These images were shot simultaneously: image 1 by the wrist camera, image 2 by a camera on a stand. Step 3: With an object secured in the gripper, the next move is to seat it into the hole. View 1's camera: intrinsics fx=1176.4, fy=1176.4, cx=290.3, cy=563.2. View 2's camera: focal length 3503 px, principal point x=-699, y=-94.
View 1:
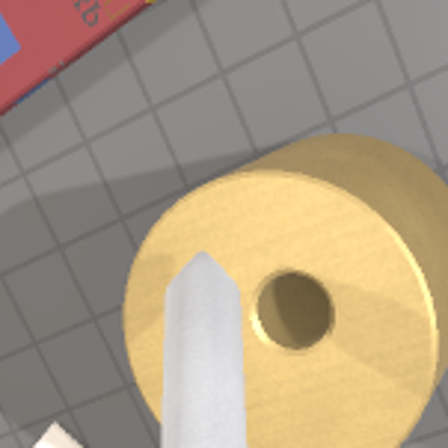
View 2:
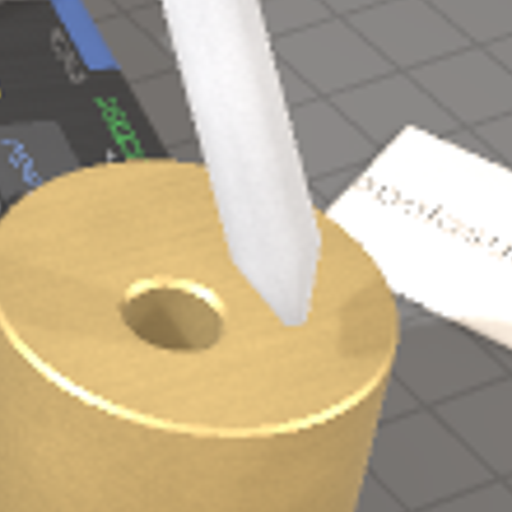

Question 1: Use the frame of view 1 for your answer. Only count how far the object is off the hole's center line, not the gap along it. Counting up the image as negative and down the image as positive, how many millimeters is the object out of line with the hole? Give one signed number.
-9.2 mm

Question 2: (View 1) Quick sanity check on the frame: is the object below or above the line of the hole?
Above

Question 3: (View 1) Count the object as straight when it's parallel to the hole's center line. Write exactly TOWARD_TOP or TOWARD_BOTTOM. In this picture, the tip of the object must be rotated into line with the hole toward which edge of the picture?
TOWARD_BOTTOM

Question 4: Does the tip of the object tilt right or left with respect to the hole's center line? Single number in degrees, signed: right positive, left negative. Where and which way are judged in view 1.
-18

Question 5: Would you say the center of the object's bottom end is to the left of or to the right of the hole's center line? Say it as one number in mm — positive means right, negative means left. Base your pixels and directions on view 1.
-11.9

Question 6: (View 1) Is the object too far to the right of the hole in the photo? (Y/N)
N
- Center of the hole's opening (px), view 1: x=292, y=313
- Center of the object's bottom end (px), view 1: x=202, y=259
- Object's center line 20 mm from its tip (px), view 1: x=203, y=343
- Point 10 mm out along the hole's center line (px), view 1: x=274, y=330
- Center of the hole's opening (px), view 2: x=174, y=314
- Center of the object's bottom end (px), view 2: x=295, y=321
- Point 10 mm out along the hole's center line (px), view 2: x=186, y=255
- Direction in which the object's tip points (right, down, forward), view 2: [0.30, 0.93, 0.21]
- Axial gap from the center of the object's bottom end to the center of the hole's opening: 7.2 mm
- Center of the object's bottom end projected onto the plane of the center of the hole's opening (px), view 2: x=285, y=364
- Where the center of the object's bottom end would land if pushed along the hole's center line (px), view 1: x=218, y=249

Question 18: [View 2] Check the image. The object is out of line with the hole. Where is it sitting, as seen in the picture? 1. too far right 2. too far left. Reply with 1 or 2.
1

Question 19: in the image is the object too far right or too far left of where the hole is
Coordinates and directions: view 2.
too far right
